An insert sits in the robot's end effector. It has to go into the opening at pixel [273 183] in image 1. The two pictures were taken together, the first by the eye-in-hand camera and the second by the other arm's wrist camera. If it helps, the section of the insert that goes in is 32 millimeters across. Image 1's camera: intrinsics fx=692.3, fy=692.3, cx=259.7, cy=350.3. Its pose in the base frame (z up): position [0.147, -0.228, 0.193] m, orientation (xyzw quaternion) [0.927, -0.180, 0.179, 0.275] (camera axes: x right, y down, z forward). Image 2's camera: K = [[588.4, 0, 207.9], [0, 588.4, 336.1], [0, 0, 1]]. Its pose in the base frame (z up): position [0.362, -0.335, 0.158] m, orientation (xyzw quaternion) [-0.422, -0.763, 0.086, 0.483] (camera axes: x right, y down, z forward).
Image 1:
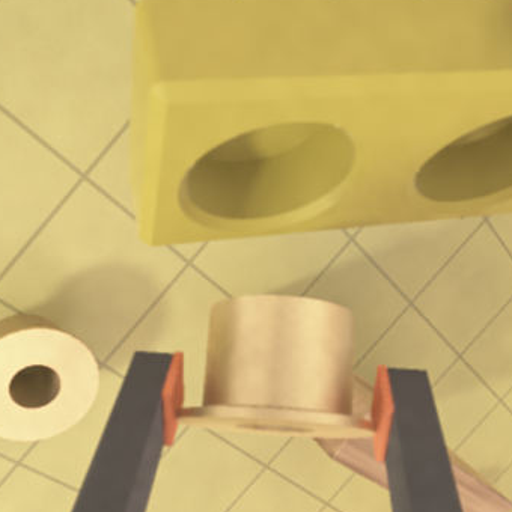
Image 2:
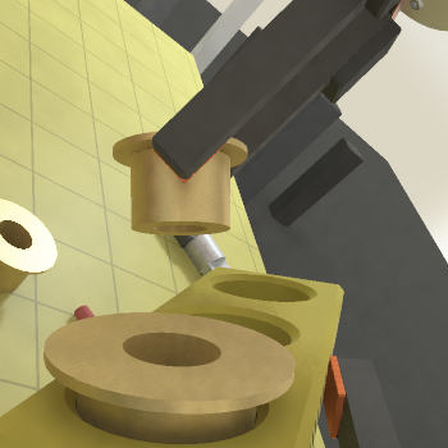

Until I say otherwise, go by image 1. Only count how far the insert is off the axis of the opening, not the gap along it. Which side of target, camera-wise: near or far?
Far.

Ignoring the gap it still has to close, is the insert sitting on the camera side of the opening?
No

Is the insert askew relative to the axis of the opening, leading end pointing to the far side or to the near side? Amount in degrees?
5 deg to the near side

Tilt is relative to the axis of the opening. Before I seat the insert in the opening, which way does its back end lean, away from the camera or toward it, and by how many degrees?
Away from the camera, by 5 degrees.

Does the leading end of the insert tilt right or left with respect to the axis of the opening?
Right

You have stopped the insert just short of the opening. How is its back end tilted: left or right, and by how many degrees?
Left, 17°

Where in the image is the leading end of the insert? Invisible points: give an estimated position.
(282, 315)

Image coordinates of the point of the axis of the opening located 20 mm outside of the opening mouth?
(297, 280)

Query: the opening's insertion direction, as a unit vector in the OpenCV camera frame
[-0.20, -0.93, 0.30]

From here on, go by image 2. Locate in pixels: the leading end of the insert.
(181, 228)

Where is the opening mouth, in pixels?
(261, 286)

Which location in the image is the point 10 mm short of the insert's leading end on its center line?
(180, 197)

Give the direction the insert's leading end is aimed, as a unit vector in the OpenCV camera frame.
[0.01, 1.00, 0.04]

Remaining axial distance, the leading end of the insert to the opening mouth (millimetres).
16 mm

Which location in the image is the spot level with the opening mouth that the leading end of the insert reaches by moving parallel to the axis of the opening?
(177, 276)

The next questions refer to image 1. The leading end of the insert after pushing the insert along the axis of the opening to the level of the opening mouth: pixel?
(267, 250)
